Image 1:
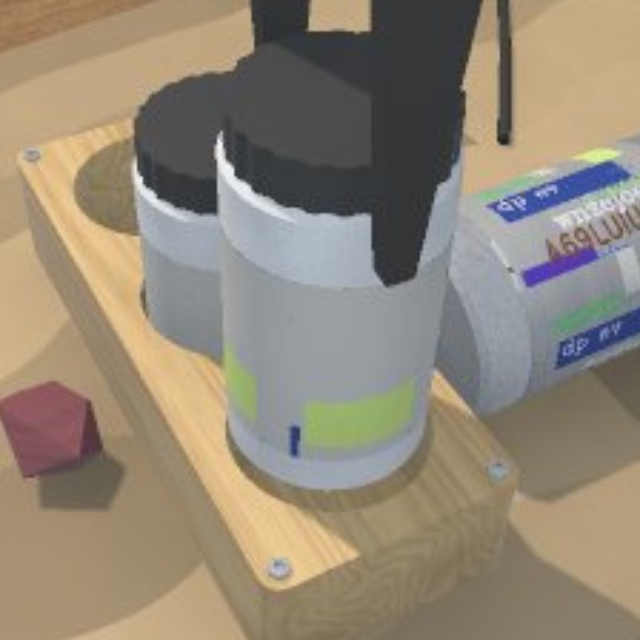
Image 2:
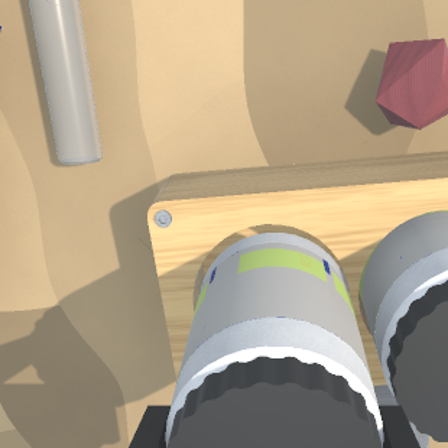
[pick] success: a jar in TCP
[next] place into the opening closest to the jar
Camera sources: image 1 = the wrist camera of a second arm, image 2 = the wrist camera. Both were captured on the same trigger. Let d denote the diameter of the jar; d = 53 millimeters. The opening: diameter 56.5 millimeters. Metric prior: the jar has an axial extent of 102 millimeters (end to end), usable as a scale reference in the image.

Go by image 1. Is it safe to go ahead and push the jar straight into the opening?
Yes. It's lined up and straight, so slide it straight in.
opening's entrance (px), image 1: [329, 424]
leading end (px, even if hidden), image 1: [325, 413]
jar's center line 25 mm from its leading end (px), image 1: [329, 350]
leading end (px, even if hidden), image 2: [274, 305]
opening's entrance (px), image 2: [271, 303]
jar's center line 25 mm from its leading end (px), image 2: [274, 335]
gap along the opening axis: 3.8 mm
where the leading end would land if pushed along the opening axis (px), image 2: [274, 301]
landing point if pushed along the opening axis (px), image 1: [325, 422]
